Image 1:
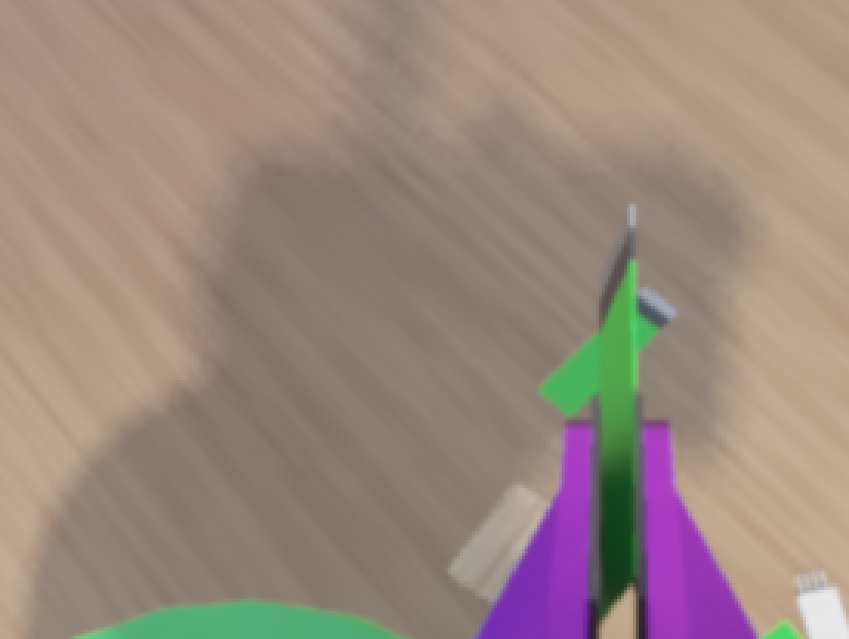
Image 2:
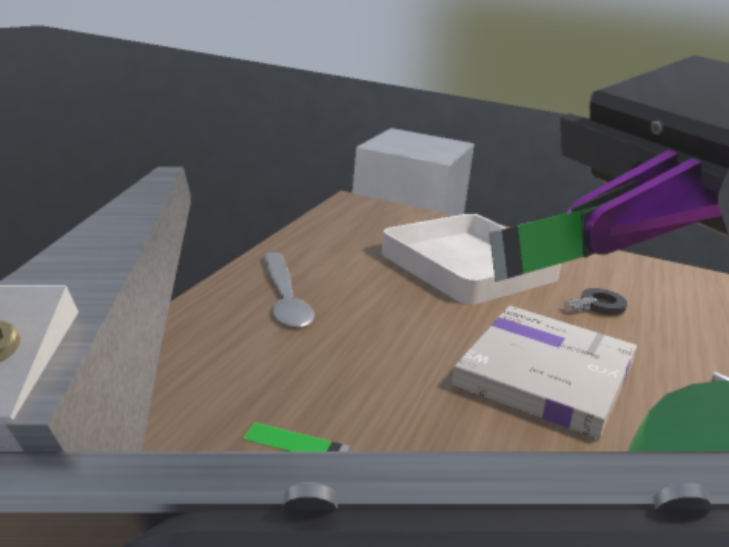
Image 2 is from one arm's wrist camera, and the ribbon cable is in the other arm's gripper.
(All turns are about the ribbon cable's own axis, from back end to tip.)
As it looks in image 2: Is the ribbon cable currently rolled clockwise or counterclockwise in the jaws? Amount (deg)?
16.3° counterclockwise
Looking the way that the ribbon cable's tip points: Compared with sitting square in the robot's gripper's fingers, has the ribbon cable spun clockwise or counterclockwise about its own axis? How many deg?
16.3° clockwise
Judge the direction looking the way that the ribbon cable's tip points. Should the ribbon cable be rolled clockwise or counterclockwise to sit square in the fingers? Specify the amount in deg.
16.3° counterclockwise
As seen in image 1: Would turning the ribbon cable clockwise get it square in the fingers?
no
